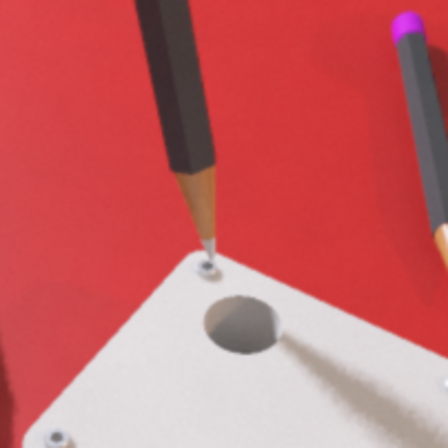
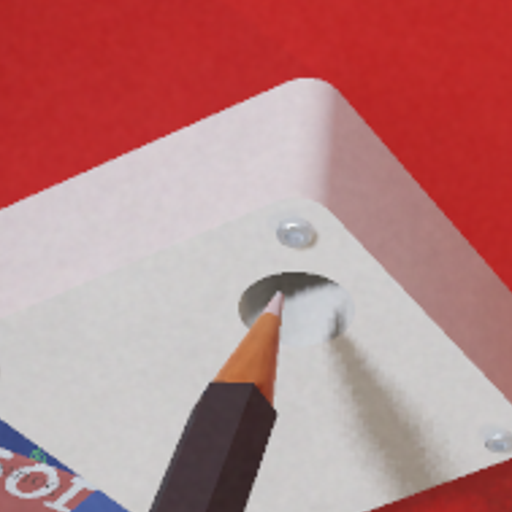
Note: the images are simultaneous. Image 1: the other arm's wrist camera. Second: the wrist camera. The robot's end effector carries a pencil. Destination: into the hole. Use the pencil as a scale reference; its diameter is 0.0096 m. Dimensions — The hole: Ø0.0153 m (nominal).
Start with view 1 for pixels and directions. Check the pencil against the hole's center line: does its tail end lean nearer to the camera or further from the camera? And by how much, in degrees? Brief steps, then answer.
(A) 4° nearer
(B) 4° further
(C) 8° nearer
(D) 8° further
If it were straight, the pencil would be seen about 46° from end-on
It's seen about 54° from end-on
Its tail end leans 54 - 46 = 8° further from the camera, so its leading end points nearer to the camera
=> D

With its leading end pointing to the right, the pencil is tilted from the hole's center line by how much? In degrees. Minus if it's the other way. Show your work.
Leading end at (212, 259)
50 mm back along its center line: (164, 14)
If it were straight, that would be at (235, 31)
The difference has a component of 74.3 px to the left
At about 6.26 px/mm, that's 74.3 / 6.26 = 11.9 mm
Its tail end leans asin(11.9 / 50) = 14° that way, so its leading end points to the right
=> 14

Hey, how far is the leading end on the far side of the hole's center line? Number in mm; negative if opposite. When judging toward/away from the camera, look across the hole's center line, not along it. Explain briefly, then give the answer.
View 1: leading end at (212, 259), hole at (242, 324)
View 2: leading end at (279, 295), hole at (297, 309)
Let g be the gap along the axis, d the offset away from view 1's camera, and s the offset to the right in view 1
s ≈ -7.4 mm
In view 1 it looks 11.5 mm out along the axis: 0.67 g + 0.74 d + 0.02 s = 11.5
In view 2 it looks -1.7 mm out along the axis: 0.76 g - 0.57 d + 0.3 s = -1.7
Solving: g = 7.4 mm, d = 9.0 mm
=> 9.0

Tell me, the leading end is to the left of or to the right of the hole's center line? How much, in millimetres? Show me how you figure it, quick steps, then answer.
Leading end at (212, 259), hole at (242, 324)
Gap along the axis ≈ 7.5 mm
Pushed straight in, it lands at (209, 286)
Its miss has a component of 37.6 px to the left
Scale that way ≈ 5.1 px/mm
Offset = 37.6 / 5.1 = 7.4 mm
=> 7.4 mm left
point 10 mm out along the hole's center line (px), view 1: (247, 288)
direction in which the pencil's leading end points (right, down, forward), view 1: [0.18, 0.78, 0.60]
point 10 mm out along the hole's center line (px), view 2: (291, 369)
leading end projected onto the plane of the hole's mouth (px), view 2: (284, 251)

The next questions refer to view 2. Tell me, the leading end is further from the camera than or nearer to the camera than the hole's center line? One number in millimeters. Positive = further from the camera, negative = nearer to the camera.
-11.4

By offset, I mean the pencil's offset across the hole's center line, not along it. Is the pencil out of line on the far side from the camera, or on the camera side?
On the camera side, 11.4 mm.

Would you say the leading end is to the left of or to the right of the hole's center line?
left
